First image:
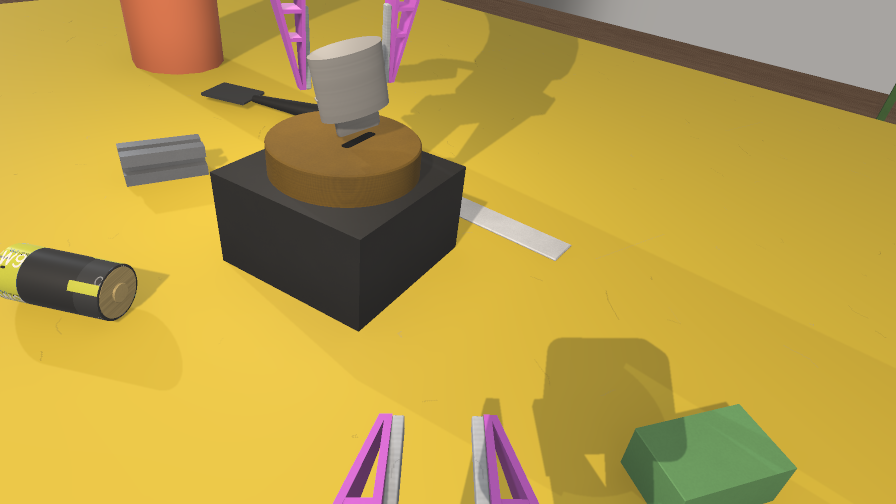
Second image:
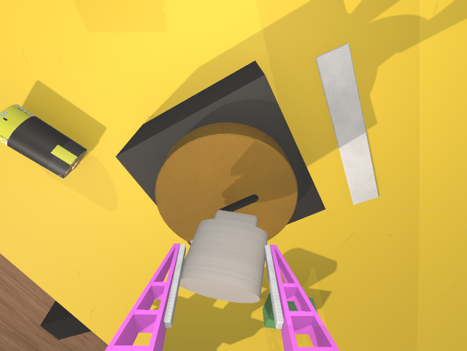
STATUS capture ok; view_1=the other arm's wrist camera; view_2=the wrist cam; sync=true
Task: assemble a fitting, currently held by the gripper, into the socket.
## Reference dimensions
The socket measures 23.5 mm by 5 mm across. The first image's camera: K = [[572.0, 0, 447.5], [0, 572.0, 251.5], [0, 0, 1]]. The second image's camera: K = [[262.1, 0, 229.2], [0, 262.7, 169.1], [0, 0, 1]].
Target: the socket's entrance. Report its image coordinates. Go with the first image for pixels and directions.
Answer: [358, 139]
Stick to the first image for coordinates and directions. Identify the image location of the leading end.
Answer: [358, 129]
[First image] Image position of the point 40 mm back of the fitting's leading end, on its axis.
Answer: [345, 50]
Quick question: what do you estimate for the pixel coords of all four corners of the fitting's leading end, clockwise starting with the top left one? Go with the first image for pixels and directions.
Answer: [337, 133], [376, 120], [379, 124], [340, 137]
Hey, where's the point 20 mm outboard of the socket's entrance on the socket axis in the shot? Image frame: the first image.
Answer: [359, 100]
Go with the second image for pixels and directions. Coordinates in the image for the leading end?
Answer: [237, 215]
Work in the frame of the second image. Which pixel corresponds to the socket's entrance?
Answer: [238, 205]
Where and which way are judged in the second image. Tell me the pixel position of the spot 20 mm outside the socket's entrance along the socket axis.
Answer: [239, 231]
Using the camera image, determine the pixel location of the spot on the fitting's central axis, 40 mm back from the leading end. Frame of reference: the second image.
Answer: [217, 287]
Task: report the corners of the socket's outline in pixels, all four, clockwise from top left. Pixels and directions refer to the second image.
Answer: [217, 210], [255, 193], [259, 200], [221, 216]
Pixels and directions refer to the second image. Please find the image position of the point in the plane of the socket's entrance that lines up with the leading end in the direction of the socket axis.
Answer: [236, 207]
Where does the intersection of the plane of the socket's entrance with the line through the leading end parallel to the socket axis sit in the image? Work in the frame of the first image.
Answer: [358, 141]
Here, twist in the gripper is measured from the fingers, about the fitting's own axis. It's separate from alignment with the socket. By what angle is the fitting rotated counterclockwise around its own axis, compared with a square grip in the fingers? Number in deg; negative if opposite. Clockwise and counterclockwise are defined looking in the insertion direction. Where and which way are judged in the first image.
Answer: 1
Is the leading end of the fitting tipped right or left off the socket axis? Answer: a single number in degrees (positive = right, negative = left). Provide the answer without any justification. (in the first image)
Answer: 9
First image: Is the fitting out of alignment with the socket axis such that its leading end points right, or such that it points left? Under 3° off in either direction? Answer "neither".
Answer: Right
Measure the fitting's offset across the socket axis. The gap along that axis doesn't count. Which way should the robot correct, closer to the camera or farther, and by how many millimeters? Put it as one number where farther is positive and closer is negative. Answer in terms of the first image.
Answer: +1.8 mm
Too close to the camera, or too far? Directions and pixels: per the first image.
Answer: Too close.
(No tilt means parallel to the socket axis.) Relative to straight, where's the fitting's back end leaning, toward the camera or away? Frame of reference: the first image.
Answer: It's leaning toward the camera.
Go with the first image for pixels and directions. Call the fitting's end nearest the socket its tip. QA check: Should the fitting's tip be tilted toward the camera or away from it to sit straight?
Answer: The tip should be tilted 11° toward the camera.
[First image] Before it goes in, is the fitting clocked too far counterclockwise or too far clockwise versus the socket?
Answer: clockwise
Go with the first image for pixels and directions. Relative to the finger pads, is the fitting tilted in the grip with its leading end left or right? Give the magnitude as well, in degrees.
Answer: Right, 12°
